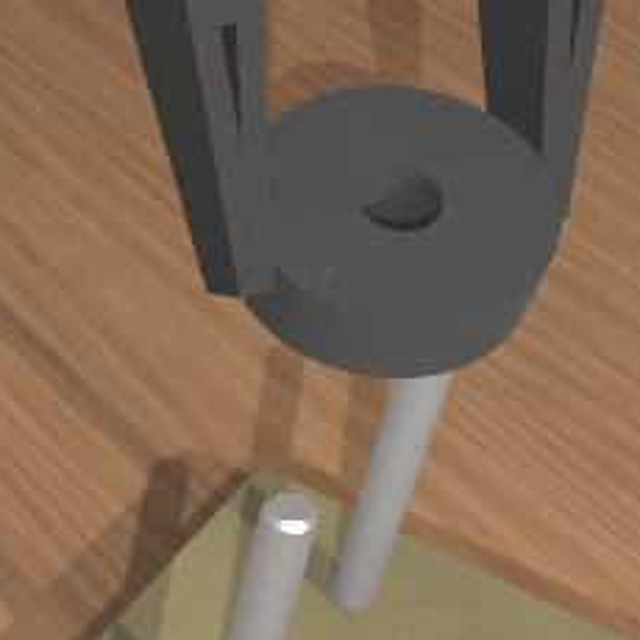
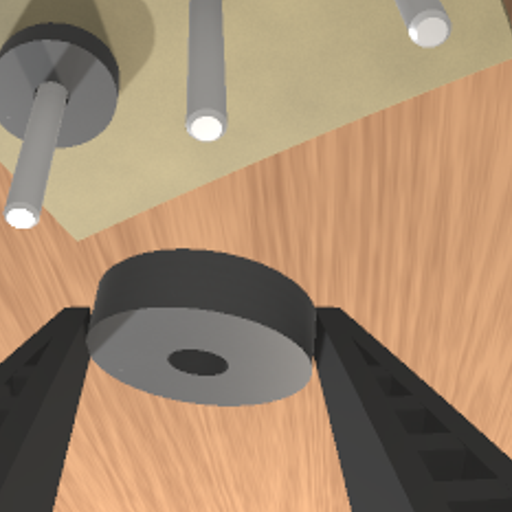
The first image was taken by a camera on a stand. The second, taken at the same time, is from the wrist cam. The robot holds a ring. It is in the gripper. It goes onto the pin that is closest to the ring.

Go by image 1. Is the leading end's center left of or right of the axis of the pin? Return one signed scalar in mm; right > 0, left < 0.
2
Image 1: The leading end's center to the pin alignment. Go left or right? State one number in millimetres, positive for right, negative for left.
-2
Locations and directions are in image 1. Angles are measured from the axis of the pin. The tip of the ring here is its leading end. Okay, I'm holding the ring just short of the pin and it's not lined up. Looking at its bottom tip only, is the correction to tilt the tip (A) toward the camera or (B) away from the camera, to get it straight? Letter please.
A
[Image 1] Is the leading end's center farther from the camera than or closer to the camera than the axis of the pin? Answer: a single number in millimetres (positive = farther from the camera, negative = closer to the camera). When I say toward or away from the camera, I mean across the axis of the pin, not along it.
-3
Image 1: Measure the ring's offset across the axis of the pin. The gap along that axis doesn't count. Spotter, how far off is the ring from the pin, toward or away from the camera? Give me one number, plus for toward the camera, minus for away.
+3 mm
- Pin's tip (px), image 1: (291, 507)
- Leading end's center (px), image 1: (379, 259)
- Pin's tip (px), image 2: (206, 128)
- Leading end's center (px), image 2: (206, 308)
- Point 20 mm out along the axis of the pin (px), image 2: (207, 195)
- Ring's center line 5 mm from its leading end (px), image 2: (202, 336)
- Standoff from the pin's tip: 43 mm
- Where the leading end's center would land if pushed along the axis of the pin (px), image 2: (205, 144)
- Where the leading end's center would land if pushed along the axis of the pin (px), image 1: (304, 525)
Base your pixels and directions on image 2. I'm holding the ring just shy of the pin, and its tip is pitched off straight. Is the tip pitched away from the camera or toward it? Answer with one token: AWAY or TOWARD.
TOWARD
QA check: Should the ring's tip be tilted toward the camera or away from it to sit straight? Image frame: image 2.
The tip should be tilted 12.0° away from the camera.
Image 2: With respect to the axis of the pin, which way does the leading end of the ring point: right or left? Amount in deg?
Right, 7.6 degrees
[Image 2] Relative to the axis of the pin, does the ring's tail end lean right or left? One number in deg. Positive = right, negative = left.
-7.6
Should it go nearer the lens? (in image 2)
Yes
